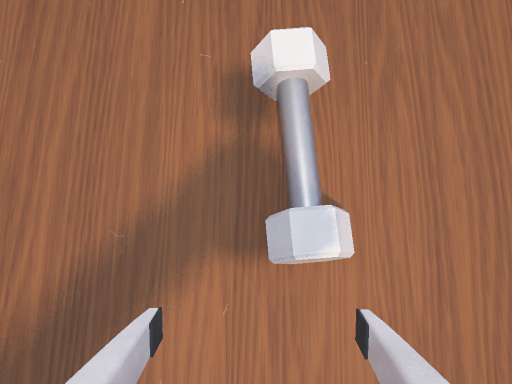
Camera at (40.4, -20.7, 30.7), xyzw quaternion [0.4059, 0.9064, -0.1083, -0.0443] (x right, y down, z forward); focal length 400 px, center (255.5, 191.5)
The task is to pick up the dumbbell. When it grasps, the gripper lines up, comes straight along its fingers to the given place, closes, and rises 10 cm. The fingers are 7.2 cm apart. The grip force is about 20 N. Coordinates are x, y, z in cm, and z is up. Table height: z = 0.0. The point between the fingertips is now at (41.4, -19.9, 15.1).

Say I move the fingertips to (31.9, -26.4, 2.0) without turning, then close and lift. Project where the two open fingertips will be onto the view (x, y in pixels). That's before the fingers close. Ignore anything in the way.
(230, 149) and (325, 149)

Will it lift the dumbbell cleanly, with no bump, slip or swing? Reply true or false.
true
